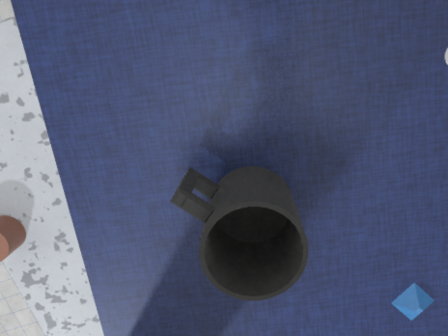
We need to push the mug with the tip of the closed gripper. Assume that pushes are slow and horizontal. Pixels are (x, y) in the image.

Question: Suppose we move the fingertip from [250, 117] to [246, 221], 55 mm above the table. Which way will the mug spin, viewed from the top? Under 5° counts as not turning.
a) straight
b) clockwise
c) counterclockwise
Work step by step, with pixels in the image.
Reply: In the image, it goes mostly down.
The center of mass is at [246, 219]. Projected to the push's height, it's at [246, 228].
The push's line passes through the center of mass.
Pushing down, through the center of mass, slides it with almost no turn.
Answer: a
